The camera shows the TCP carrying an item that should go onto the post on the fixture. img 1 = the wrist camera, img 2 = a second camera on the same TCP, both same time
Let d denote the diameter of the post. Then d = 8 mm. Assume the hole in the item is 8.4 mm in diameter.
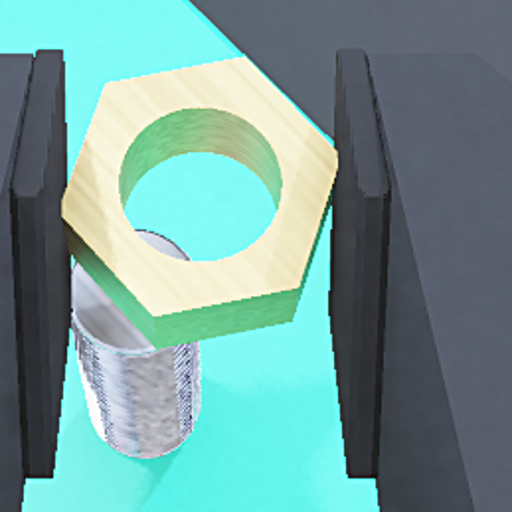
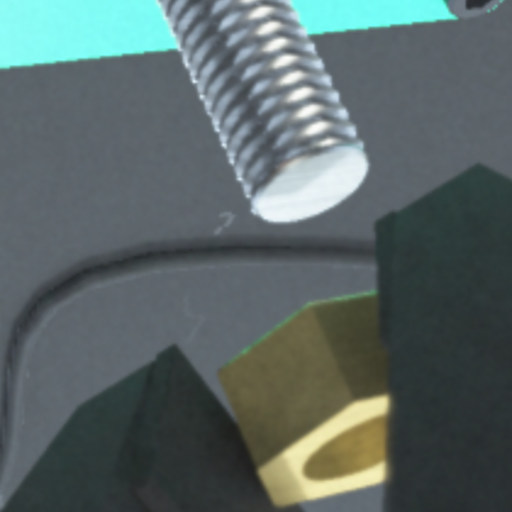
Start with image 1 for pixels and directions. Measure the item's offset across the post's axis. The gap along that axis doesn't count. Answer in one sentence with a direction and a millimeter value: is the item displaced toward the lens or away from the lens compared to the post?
It is displaced 0.6 mm away from the lens.

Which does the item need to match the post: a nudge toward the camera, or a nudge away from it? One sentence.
It needs a nudge toward the camera.

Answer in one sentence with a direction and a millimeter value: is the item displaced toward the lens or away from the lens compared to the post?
It is displaced 0.6 mm away from the lens.

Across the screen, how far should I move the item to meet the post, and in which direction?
4.0 mm to the left
